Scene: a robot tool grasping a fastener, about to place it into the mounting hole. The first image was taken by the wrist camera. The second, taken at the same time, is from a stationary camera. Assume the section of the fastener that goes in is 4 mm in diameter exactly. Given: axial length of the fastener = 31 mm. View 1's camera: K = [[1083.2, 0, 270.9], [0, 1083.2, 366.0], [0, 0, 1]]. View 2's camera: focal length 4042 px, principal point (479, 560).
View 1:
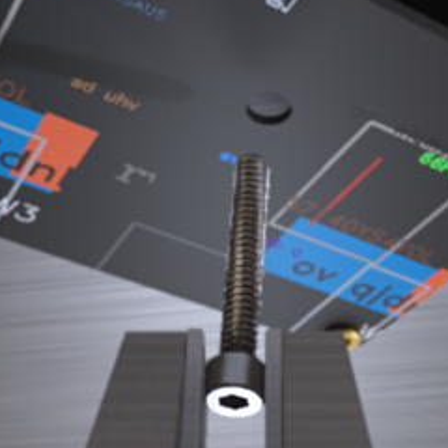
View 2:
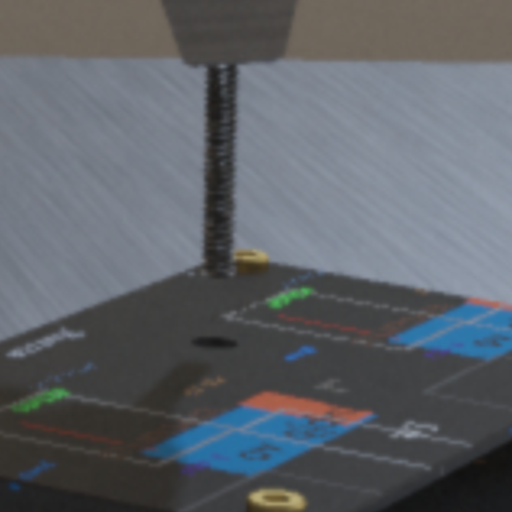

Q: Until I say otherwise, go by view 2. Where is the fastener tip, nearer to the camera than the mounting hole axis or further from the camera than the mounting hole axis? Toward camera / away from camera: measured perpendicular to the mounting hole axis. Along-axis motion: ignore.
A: Nearer
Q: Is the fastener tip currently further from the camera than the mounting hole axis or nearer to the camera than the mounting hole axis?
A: Nearer
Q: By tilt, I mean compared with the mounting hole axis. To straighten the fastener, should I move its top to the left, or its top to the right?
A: Top to the right
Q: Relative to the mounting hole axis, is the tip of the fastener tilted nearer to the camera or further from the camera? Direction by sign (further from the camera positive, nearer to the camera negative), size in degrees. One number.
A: 1.9
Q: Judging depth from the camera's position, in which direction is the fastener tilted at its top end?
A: Toward the camera's position
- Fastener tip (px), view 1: (252, 164)
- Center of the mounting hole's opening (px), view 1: (268, 109)
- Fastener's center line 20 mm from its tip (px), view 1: (241, 307)
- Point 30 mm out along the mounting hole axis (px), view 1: (263, 324)
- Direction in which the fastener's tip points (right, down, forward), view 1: [0.05, -0.85, 0.53]
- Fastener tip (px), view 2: (218, 274)
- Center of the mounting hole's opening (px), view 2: (214, 342)
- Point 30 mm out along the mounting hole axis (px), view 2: (228, 86)
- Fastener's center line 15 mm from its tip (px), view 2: (220, 146)
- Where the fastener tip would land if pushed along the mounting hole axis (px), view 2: (214, 346)
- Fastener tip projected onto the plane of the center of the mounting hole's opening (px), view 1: (254, 108)
